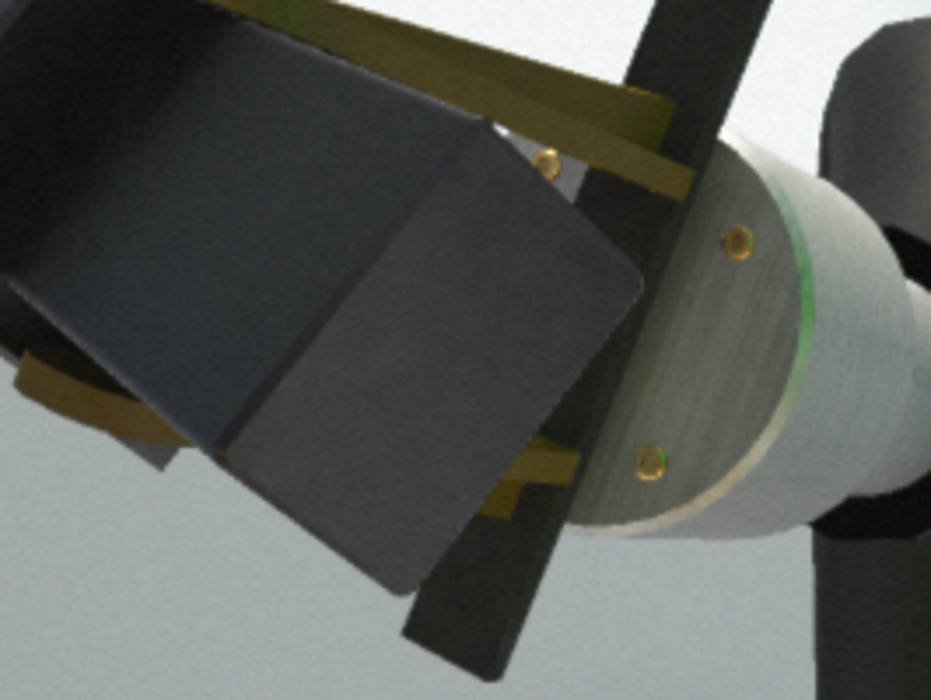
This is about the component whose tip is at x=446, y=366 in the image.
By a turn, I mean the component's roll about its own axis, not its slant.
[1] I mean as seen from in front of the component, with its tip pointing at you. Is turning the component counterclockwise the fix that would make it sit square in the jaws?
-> Yes
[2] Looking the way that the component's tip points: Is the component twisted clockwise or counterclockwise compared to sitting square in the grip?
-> Counterclockwise
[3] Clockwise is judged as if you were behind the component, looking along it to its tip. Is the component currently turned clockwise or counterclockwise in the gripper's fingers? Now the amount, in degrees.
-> Counterclockwise, 19°
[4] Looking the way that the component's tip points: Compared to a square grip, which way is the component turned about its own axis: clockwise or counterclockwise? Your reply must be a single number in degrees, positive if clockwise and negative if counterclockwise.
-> -19
